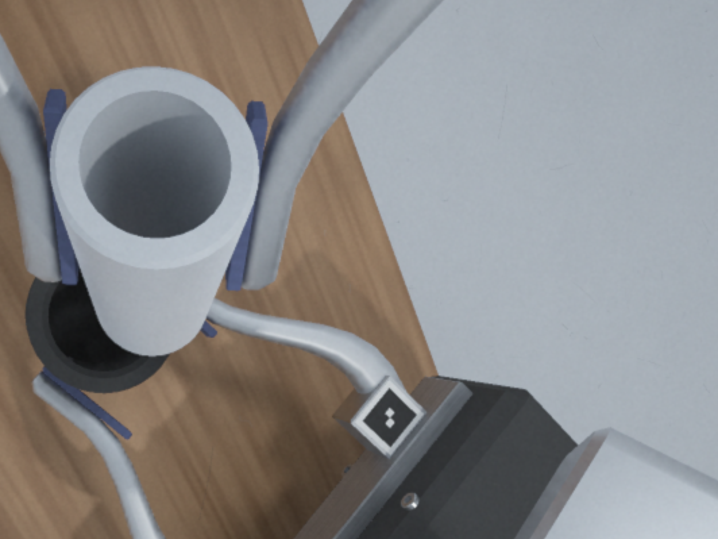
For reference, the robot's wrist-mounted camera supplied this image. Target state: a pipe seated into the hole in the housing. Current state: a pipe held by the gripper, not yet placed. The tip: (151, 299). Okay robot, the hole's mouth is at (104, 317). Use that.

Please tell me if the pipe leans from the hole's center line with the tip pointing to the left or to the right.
right

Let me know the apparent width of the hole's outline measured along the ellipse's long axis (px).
111

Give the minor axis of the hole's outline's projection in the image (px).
109

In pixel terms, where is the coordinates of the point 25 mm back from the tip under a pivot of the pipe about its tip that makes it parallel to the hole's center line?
(179, 297)

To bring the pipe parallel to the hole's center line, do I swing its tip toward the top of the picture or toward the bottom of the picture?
up

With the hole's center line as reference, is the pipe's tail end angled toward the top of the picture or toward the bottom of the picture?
up

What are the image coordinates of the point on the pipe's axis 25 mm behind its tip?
(152, 264)

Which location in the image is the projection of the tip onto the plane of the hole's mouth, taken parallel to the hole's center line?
(145, 300)

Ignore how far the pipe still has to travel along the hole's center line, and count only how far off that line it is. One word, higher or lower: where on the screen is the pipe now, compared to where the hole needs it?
higher

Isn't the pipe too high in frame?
Yes
